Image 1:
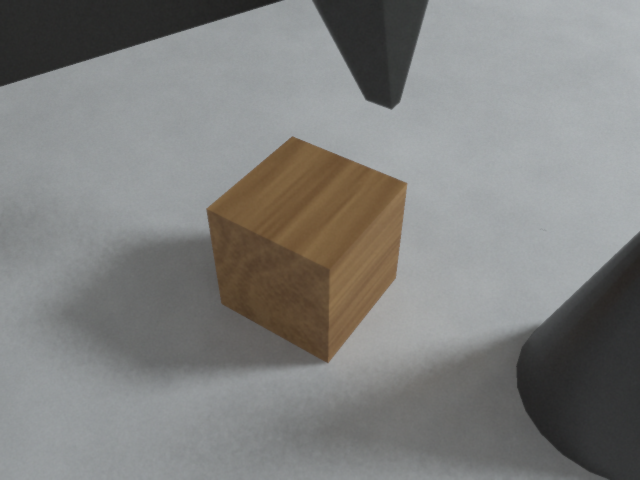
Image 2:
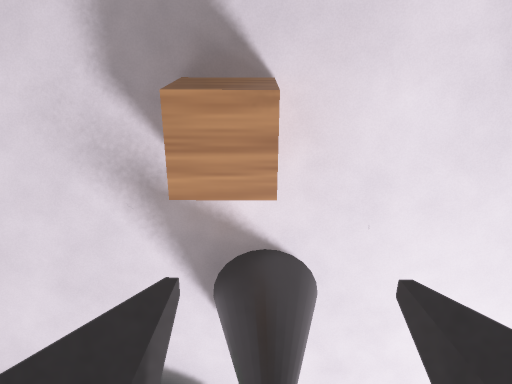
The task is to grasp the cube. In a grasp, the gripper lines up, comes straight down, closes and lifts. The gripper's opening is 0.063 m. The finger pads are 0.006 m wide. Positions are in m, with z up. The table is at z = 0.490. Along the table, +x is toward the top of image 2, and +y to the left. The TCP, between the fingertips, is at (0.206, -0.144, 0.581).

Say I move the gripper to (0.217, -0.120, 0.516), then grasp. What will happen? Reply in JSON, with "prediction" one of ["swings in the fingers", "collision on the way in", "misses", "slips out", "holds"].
{"prediction": "holds"}

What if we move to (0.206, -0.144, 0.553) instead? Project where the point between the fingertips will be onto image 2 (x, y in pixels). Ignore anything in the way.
(282, 240)

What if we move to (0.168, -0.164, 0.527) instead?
(320, 285)

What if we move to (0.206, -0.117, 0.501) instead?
(219, 186)

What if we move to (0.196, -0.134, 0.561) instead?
(253, 276)
